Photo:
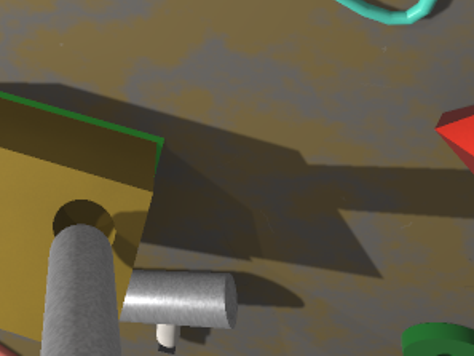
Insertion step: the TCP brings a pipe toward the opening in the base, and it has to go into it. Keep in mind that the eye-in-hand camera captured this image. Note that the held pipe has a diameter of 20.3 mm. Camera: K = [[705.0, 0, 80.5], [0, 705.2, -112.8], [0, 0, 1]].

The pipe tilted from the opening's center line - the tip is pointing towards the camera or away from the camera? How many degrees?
9° away

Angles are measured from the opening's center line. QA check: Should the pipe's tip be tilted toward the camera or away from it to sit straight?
The tip should be tilted 9° toward the camera.

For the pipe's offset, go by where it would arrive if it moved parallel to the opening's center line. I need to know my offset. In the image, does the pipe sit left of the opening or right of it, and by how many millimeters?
Right of it, 1 mm

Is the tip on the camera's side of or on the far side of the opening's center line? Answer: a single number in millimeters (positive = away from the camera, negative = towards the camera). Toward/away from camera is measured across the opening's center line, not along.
4

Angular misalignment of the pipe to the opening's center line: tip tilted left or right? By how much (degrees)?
6° left
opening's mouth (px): (83, 229)
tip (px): (81, 256)
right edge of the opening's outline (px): (114, 237)
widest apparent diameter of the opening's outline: 64 px
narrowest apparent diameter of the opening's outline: 57 px
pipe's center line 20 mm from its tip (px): (81, 292)
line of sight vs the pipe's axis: 28°
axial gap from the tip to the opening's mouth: 9 mm
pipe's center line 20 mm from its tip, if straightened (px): (71, 299)
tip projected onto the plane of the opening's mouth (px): (84, 239)
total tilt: 11°
